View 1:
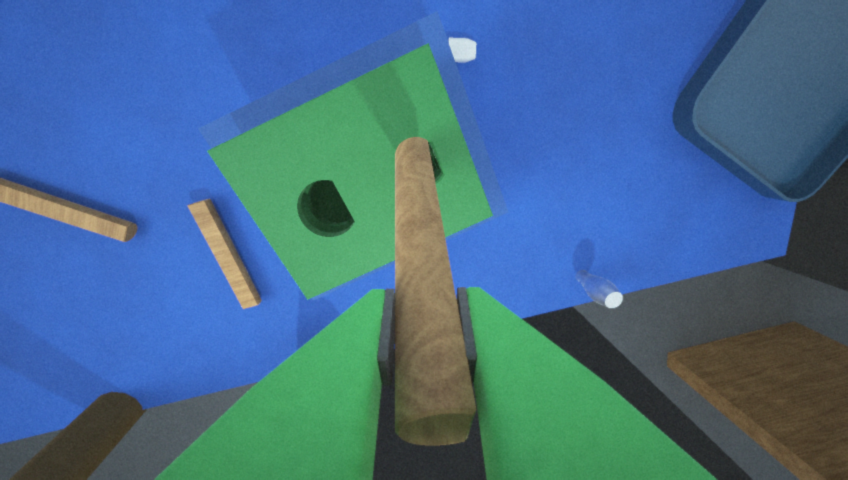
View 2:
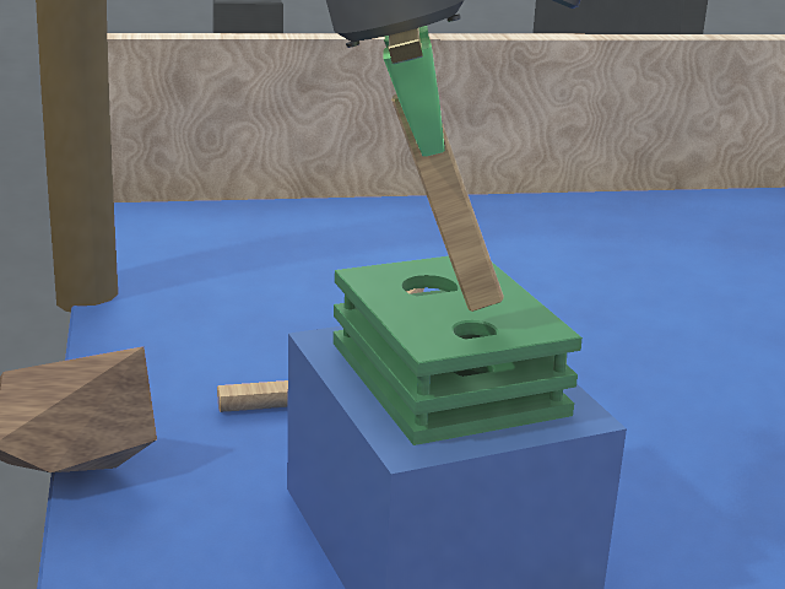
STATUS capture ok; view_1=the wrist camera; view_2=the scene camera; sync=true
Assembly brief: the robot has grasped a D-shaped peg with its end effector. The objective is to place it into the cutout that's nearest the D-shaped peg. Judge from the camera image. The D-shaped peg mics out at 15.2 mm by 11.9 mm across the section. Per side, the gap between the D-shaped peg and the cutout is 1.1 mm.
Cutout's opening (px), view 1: (425, 163)
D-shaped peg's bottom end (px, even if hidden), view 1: (415, 156)
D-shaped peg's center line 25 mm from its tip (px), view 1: (419, 193)
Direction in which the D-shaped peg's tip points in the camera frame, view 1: [-0.07, -0.66, 0.75]
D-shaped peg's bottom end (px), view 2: (486, 303)
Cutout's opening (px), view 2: (475, 330)
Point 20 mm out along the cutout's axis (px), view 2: (478, 284)
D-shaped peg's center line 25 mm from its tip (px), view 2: (466, 247)
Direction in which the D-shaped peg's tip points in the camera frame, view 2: [0.34, 0.87, 0.36]
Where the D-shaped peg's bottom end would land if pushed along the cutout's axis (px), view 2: (484, 325)
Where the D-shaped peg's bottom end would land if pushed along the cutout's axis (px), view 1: (413, 154)
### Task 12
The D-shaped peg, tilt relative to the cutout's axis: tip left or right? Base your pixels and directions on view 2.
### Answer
Right
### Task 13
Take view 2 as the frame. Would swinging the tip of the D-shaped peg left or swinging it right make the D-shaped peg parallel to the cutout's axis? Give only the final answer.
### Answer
Left
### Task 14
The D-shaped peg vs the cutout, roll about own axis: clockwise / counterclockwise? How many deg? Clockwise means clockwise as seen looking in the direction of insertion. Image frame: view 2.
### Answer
23° clockwise
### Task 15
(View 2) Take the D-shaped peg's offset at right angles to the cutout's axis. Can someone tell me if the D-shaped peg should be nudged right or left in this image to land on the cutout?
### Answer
It should be nudged left.
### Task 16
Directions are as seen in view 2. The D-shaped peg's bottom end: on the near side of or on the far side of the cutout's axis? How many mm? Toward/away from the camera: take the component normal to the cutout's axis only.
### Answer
5 mm to the far side
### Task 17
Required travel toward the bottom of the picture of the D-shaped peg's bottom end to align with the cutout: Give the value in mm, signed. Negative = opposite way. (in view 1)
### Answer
4
